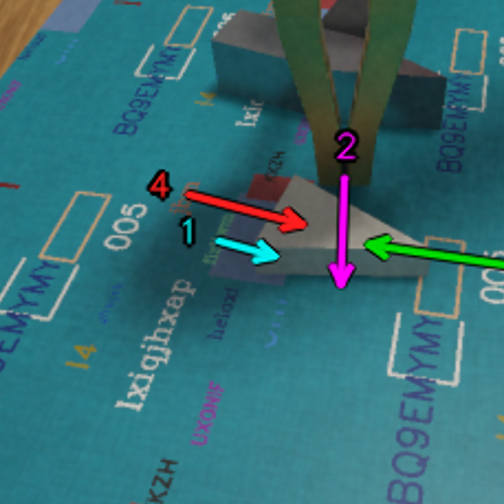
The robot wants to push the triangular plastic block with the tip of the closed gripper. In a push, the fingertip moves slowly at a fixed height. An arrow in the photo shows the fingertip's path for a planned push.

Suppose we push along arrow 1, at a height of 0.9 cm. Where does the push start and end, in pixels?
From [218, 240] to [274, 256]

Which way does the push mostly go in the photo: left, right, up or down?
right

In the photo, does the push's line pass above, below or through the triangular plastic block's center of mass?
Below it

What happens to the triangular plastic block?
It slides, and turns counterclockwise by about 25° (seen from above).
